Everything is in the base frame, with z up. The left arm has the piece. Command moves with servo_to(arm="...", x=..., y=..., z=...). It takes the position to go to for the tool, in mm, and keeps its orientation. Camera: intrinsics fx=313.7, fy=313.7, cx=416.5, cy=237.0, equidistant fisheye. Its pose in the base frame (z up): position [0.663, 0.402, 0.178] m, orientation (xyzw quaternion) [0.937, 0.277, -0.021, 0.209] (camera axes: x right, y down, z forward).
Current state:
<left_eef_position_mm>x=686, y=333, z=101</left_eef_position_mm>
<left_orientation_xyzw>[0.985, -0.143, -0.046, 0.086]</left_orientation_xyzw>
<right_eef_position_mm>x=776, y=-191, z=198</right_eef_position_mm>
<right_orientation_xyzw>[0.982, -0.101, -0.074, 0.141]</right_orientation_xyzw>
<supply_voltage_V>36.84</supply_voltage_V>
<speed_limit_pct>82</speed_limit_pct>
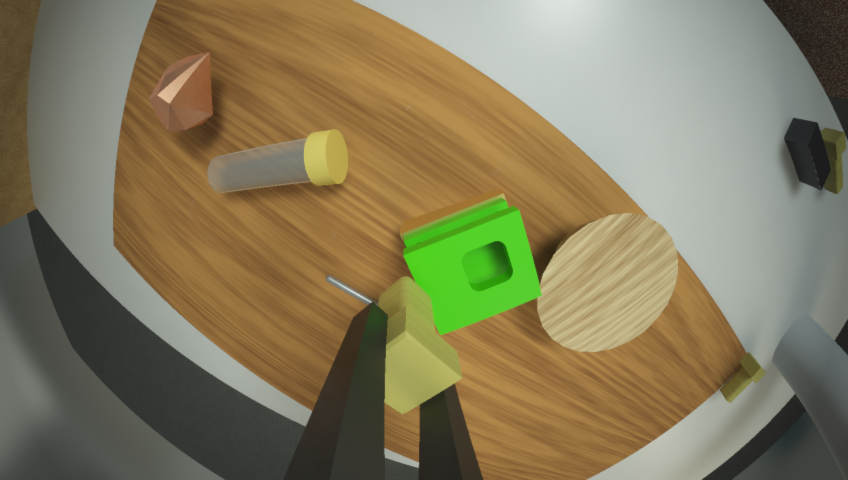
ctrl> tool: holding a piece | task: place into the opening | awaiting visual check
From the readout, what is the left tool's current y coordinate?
333 mm
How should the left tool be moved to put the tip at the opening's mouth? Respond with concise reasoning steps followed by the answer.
Now at x=686, y=333, z=101
Move by x=22, y=28, z=-11
x: 686 + 22 = 708
y: 333 + 28 = 361
z: 101 - 11 = 90
Answer: servo_to(arm="left", x=708, y=361, z=90)
